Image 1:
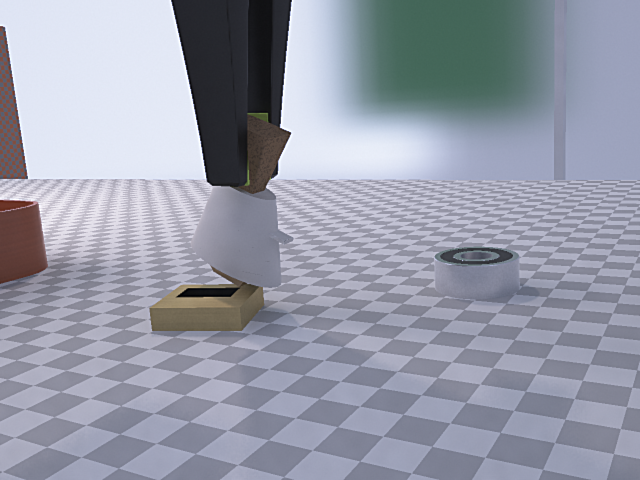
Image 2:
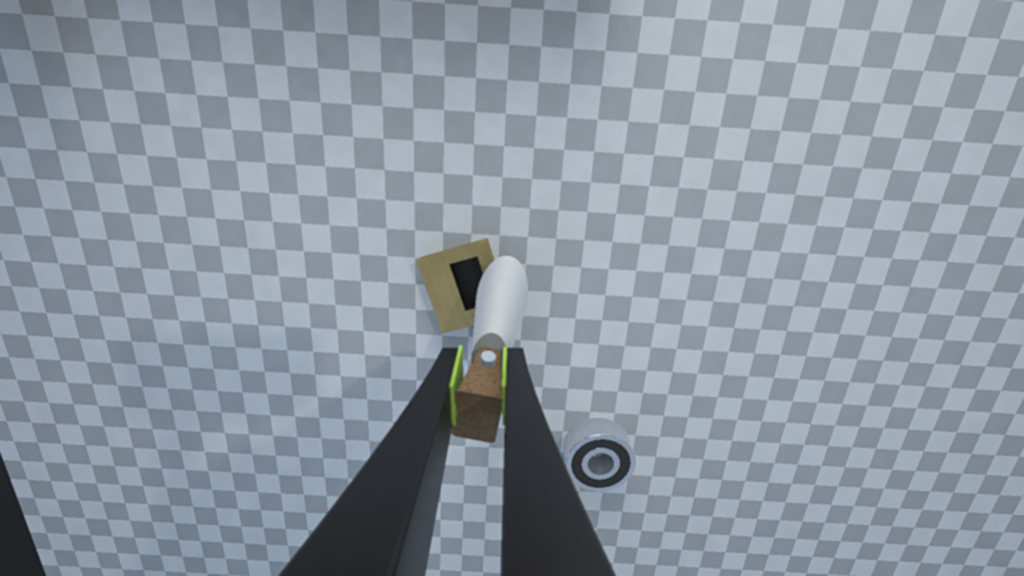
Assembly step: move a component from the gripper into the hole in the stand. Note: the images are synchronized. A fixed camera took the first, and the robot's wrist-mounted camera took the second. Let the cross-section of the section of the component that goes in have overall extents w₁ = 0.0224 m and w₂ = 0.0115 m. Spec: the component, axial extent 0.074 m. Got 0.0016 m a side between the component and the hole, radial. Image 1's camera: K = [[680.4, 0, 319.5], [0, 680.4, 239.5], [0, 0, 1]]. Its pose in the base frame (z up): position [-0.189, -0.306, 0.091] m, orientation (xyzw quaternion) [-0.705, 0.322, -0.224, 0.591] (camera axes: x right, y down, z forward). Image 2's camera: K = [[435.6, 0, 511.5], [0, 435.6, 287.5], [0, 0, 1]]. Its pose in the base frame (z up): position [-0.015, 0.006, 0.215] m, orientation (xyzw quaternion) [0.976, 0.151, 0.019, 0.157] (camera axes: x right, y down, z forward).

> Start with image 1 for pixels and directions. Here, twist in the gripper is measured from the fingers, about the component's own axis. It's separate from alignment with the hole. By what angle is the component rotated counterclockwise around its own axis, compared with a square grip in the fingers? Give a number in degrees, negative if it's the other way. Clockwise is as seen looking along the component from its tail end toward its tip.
-8.4

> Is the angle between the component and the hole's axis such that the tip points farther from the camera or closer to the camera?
Farther

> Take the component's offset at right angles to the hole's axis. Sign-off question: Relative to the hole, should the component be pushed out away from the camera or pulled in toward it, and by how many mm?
In toward the camera, 11.5 mm

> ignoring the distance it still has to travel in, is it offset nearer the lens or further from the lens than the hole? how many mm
further from the lens, 11.5 mm

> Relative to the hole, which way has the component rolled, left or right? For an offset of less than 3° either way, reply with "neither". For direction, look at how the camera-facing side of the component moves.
Left

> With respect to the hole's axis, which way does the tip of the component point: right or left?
Left

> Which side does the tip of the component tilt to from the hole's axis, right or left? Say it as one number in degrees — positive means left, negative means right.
11.8
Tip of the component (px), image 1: (232, 276)
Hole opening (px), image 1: (208, 292)
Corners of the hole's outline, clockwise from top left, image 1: (175, 297), (187, 288), (240, 287), (230, 296)
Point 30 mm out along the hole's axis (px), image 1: (201, 226)
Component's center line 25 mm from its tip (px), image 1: (240, 228)
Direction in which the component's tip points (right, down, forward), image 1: [-0.19, 0.88, 0.43]
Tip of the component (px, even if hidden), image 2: (503, 291)
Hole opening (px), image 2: (471, 284)
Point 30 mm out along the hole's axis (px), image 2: (464, 305)
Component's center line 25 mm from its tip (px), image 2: (496, 325)
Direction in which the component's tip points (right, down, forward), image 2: [0.12, -0.61, 0.79]
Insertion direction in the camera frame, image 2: [0.01, -0.31, 0.95]
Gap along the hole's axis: 3.2 mm
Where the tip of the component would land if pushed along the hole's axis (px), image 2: (503, 289)
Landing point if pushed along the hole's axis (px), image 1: (233, 283)

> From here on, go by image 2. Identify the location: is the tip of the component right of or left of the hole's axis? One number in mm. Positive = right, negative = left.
16.3

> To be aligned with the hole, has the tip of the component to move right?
No

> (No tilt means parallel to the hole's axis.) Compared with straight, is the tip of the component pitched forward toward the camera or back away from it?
The tip is pitched forward toward the camera.

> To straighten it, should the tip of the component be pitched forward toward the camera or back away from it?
The tip should be pitched back away from the camera.
